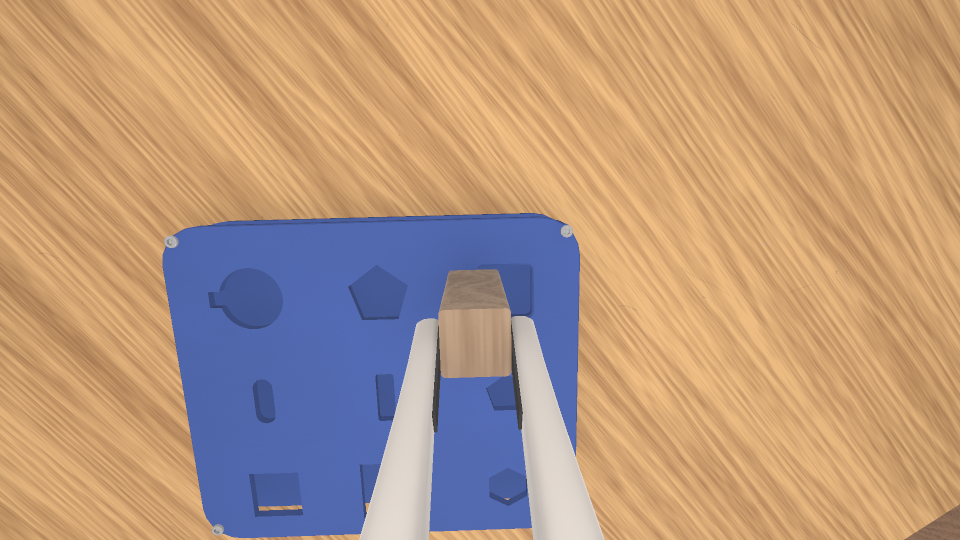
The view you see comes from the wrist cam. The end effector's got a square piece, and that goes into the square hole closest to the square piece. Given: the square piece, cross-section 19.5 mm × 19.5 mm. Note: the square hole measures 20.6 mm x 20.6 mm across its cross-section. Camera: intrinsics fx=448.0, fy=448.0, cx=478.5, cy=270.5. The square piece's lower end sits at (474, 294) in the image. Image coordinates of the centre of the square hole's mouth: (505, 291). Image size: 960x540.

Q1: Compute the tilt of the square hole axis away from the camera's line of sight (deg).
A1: 15°

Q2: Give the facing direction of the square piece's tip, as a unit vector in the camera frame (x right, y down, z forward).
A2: [-0.02, -0.20, 0.98]

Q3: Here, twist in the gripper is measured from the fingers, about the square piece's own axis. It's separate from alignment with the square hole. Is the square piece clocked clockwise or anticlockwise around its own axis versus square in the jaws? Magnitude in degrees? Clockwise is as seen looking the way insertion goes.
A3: 0°

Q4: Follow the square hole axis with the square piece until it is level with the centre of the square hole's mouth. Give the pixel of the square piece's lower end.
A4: (474, 294)

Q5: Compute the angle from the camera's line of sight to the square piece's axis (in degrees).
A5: 14°

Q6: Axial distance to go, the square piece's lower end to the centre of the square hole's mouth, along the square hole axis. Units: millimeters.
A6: Unclear from nearly end-on: probably 0 to 7 mm. A look from the side would help.

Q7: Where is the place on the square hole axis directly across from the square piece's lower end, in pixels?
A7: (505, 291)
